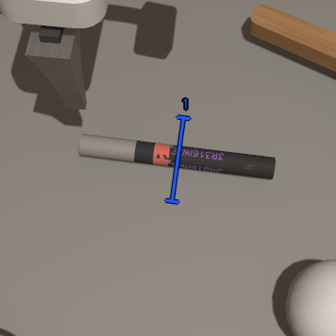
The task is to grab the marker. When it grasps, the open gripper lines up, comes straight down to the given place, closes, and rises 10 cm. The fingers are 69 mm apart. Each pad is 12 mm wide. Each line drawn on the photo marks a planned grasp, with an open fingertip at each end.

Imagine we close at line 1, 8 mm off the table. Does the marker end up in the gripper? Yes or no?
Yes
